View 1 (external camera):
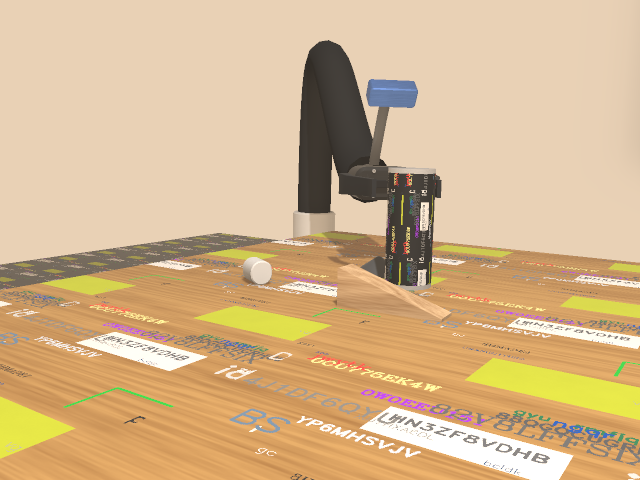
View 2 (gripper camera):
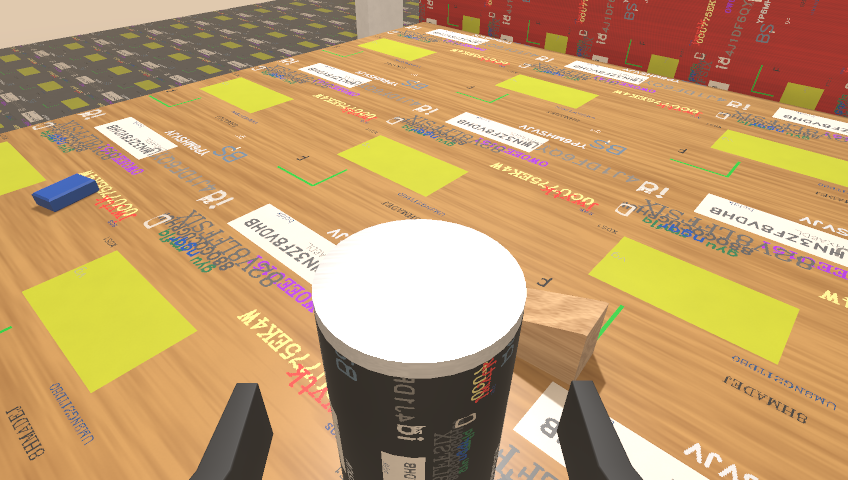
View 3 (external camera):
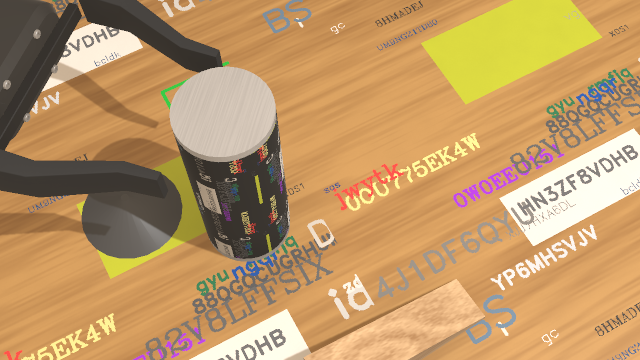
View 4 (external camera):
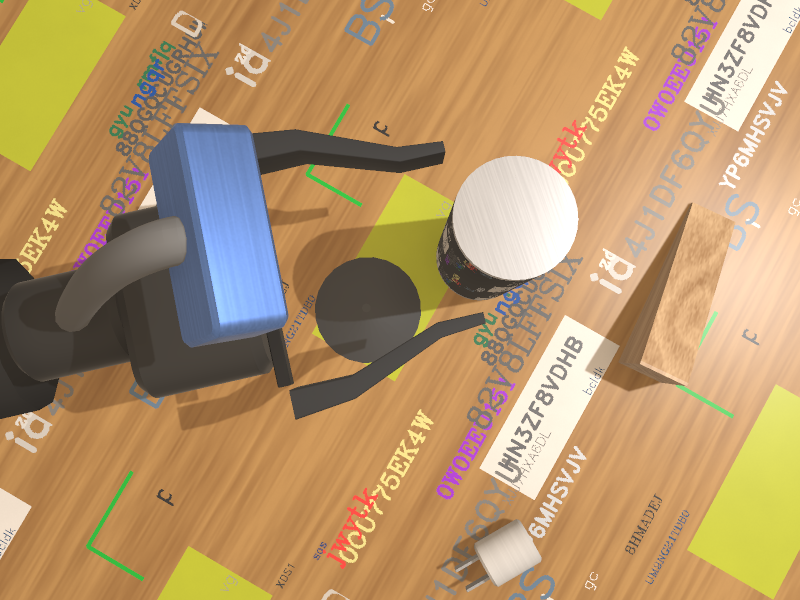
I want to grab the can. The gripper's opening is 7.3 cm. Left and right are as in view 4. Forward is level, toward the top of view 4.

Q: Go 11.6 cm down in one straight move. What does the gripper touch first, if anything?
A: The table
